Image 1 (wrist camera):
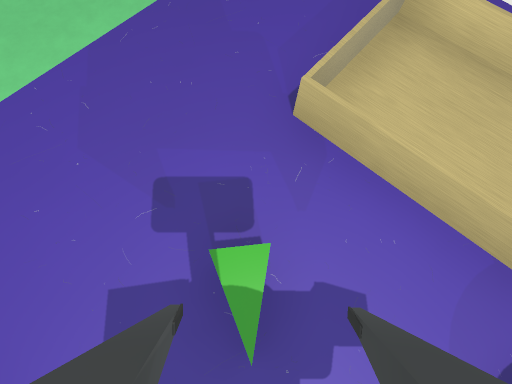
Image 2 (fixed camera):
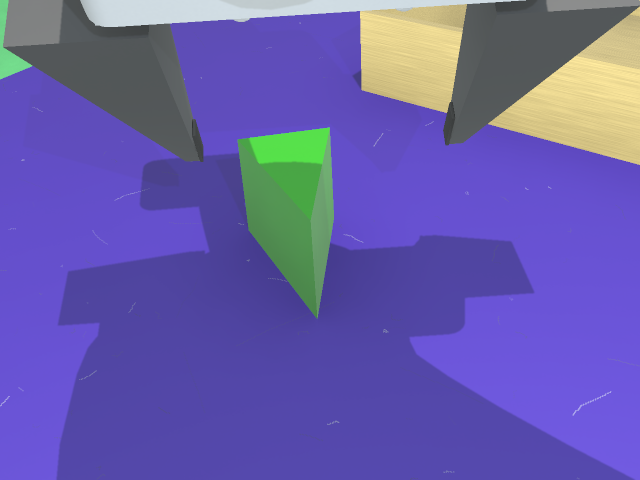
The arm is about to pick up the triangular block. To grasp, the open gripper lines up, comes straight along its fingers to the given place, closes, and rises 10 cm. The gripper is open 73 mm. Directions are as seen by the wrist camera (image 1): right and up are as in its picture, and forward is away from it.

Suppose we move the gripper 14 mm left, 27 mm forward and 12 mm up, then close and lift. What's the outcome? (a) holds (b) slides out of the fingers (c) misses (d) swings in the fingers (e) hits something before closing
a

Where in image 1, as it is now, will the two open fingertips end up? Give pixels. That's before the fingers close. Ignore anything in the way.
(167, 266) and (305, 269)

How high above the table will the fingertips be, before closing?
28 mm
